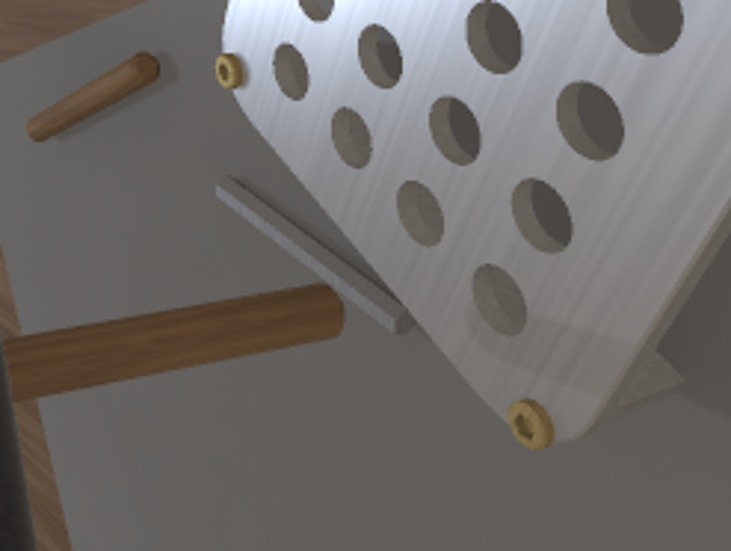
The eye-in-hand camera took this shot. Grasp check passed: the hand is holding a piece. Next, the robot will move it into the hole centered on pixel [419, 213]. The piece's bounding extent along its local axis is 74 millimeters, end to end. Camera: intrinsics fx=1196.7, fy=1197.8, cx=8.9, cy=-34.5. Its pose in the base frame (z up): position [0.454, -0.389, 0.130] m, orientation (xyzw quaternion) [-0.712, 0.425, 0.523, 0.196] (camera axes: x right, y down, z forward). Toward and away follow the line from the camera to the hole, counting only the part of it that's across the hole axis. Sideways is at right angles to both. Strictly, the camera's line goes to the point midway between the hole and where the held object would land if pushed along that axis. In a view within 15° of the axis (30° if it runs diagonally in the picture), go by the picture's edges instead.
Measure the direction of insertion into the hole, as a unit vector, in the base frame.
[0.00, 0.00, -1.00]
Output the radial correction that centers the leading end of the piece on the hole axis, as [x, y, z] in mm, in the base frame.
[13.7, 1.3, 0.0]
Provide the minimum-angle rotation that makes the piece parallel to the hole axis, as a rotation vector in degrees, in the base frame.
[4, -6, 0]
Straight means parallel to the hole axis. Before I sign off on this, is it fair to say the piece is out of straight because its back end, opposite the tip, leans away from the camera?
No
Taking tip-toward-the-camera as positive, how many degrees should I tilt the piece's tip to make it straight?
3 degrees
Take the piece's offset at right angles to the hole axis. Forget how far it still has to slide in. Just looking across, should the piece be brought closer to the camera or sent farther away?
closer
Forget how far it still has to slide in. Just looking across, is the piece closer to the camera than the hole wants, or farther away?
farther away
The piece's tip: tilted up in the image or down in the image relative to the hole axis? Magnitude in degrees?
6° down
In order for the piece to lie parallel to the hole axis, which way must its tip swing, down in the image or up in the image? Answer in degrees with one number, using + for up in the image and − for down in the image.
6
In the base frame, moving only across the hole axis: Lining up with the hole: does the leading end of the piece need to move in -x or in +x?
+x
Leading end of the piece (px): (333, 309)
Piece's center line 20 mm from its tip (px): (208, 332)
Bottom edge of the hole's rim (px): (433, 246)
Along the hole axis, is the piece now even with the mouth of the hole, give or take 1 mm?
No
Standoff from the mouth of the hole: 11 mm
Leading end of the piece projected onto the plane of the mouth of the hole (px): (397, 287)
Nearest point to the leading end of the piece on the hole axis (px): (353, 233)
